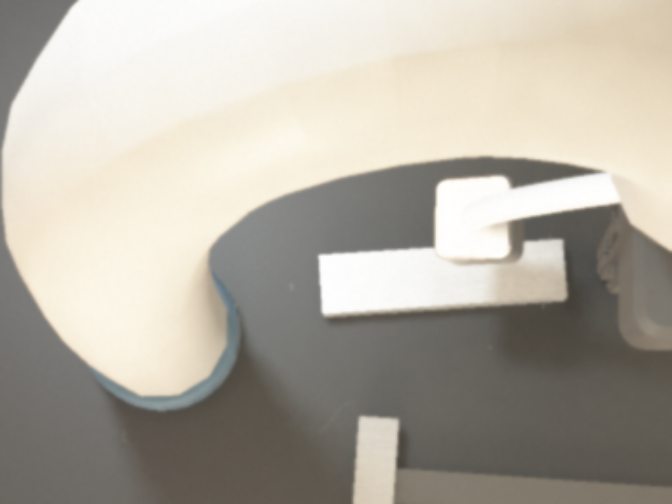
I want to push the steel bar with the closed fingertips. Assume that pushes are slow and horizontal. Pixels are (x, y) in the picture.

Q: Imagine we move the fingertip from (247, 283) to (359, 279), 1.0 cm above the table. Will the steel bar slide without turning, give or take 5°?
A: Yes
